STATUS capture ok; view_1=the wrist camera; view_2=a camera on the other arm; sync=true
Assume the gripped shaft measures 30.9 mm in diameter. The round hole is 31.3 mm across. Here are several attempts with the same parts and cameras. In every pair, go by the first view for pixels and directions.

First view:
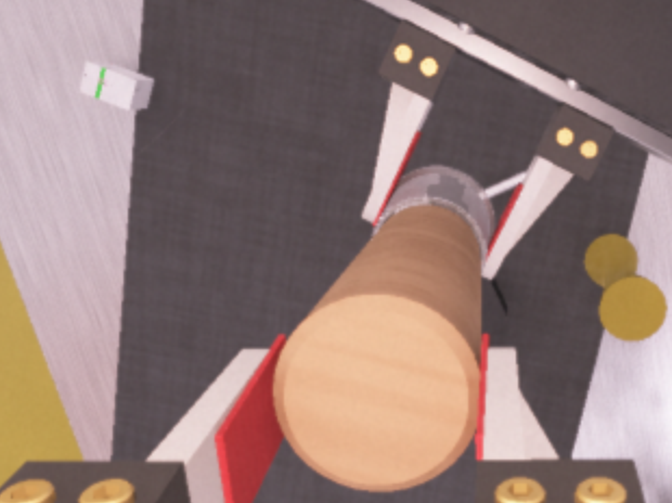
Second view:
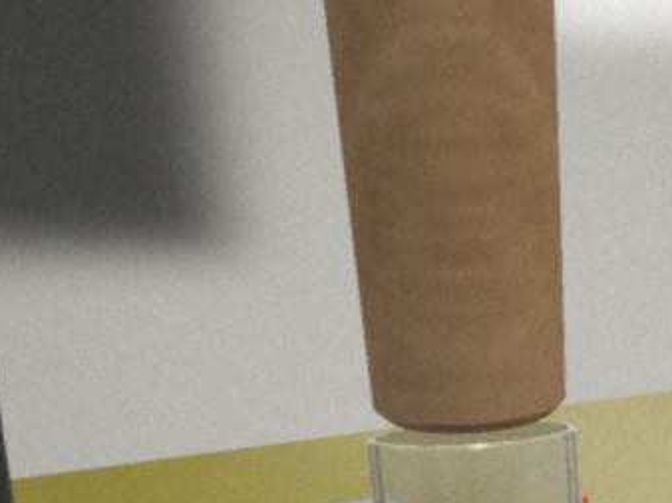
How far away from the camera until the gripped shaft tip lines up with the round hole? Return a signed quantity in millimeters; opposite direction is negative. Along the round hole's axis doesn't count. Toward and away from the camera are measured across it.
0.0

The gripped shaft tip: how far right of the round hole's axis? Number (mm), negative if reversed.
0.0
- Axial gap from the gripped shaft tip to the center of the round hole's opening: 3.5 mm

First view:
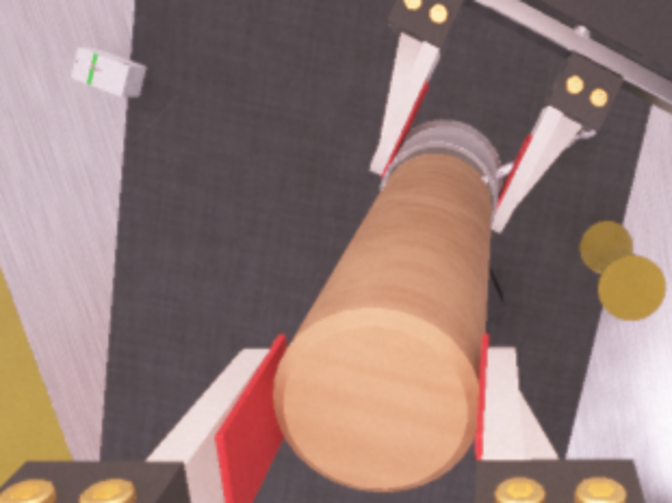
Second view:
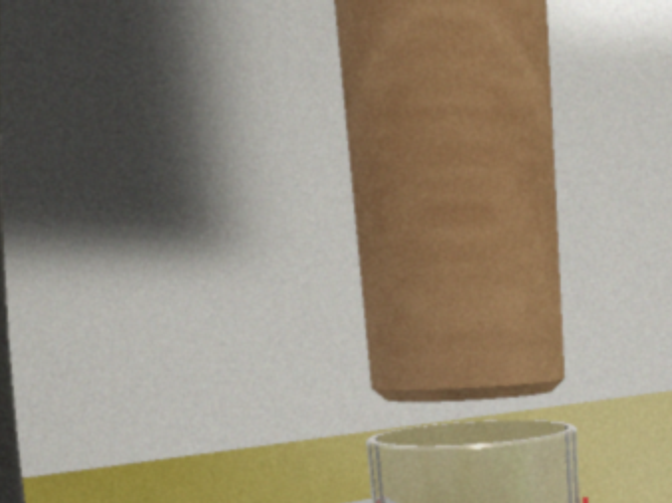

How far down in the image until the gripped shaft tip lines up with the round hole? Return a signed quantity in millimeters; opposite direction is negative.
0.0

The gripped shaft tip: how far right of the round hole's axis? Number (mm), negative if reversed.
0.0
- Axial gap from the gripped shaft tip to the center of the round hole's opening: 6.1 mm

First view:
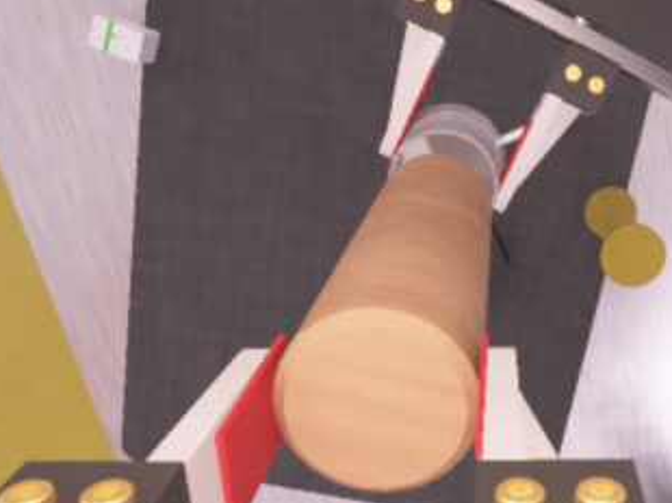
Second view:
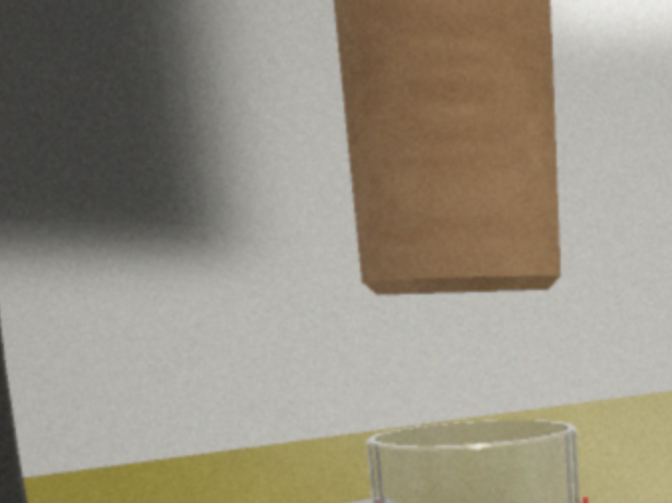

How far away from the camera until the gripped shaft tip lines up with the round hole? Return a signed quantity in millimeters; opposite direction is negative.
0.2

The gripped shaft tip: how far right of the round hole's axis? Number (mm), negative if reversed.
-0.1
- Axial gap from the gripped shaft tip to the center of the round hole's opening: 22.1 mm

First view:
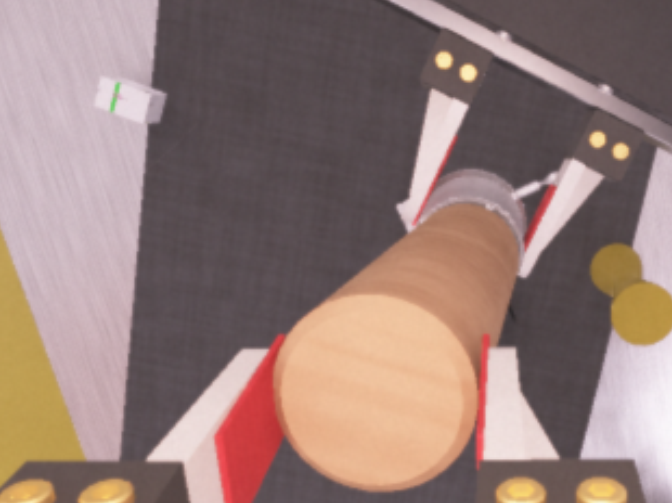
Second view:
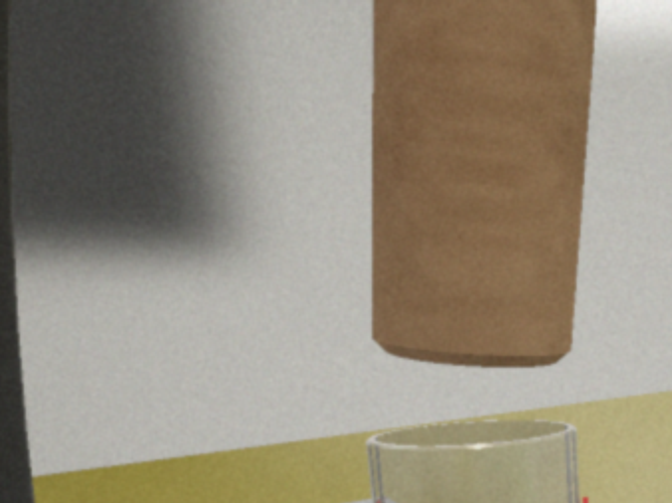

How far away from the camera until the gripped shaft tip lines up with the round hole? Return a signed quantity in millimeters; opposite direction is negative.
2.4

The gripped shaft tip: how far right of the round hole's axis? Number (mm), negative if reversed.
-0.5
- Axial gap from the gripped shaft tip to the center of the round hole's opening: 12.4 mm
